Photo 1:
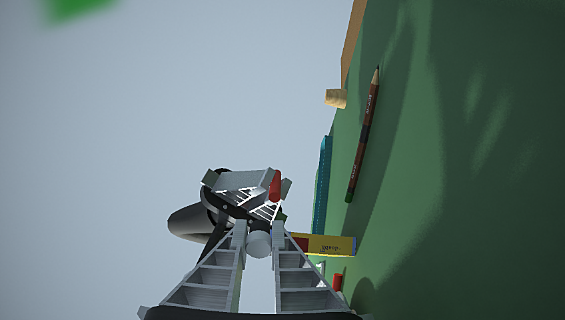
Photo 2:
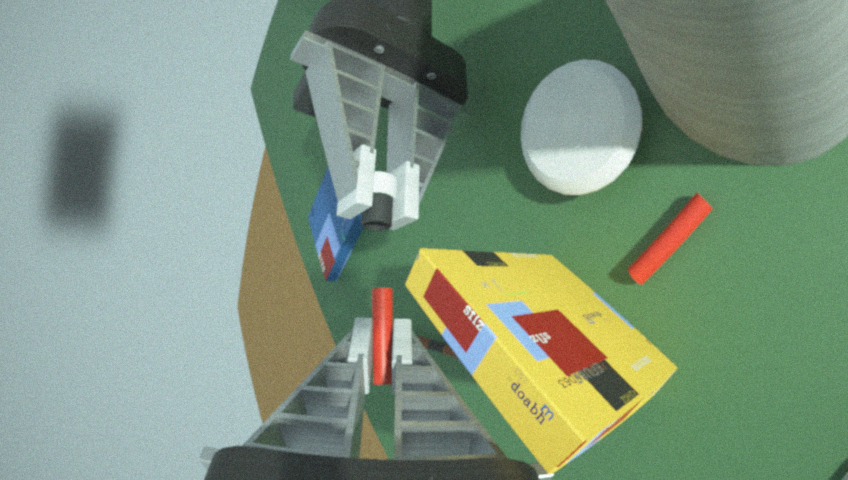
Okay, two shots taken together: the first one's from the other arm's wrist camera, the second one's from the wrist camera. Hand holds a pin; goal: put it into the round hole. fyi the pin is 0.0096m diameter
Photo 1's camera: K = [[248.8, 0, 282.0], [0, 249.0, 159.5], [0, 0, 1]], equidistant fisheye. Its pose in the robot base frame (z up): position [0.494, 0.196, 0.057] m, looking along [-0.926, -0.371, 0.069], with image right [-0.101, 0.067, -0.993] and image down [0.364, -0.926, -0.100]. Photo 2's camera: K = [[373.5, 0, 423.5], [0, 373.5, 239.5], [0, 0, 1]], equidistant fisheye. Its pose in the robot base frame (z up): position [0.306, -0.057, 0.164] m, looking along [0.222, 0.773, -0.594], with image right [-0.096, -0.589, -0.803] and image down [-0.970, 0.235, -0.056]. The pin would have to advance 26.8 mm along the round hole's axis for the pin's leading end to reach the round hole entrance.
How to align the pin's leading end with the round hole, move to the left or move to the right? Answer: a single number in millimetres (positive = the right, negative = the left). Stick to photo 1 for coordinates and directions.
-10.2
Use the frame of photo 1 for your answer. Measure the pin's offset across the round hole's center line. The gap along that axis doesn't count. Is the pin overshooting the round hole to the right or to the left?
right
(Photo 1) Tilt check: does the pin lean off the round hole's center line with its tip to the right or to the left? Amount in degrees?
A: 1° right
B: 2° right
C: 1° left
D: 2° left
D
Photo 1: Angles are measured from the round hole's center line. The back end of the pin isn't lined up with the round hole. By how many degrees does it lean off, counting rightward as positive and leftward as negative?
+2°
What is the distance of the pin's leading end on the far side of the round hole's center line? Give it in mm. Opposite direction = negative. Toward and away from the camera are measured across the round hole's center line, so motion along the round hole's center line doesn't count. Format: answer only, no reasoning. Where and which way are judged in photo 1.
-9.6
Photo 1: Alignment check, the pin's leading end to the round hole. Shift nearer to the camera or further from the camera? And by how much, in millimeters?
Further, 9.6 mm
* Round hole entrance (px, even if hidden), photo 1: [259, 227]
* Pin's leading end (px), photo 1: [274, 197]
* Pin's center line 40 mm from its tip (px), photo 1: [276, 176]
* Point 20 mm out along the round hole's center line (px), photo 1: [261, 212]
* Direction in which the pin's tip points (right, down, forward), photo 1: [-0.01, 0.36, -0.93]
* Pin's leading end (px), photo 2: [382, 289]
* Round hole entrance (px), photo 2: [376, 226]
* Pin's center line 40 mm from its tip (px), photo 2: [383, 374]
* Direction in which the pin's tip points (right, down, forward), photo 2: [-0.03, -0.96, 0.28]
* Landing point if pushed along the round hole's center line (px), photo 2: [384, 235]
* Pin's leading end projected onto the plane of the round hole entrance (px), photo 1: [274, 217]
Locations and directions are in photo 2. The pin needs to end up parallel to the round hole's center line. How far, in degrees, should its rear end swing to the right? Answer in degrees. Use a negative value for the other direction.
-2
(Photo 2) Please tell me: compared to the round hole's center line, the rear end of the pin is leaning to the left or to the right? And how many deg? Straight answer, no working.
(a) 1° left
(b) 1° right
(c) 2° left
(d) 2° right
d
